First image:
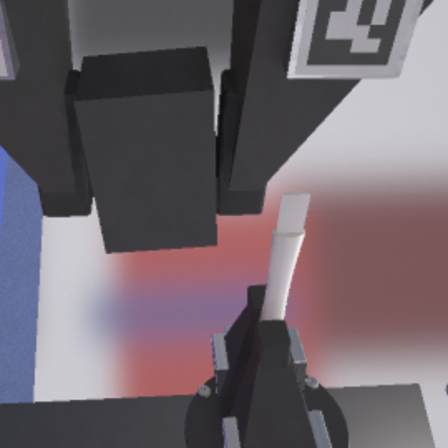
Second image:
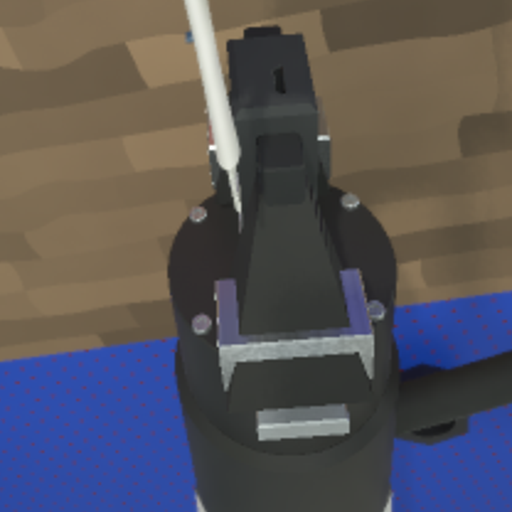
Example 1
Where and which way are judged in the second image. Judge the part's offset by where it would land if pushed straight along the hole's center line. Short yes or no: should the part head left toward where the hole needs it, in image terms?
No
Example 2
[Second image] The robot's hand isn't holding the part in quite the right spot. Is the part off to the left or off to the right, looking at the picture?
It's off to the left.
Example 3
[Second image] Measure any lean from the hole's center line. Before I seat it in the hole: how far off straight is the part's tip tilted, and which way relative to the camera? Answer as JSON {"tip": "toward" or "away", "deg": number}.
{"tip": "toward", "deg": 2}
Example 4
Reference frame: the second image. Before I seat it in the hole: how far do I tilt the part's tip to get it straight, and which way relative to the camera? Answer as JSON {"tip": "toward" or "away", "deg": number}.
{"tip": "away", "deg": 2}
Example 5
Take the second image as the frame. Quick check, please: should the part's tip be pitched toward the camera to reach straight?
No
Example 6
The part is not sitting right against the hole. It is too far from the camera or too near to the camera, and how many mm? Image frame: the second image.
Too near to the camera, by 29.5 mm.
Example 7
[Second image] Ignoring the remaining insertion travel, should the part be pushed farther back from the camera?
Yes.
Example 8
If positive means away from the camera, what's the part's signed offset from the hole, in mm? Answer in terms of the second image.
-29.5 mm
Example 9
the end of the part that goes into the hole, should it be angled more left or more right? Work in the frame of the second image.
left
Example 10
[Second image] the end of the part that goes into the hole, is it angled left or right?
right
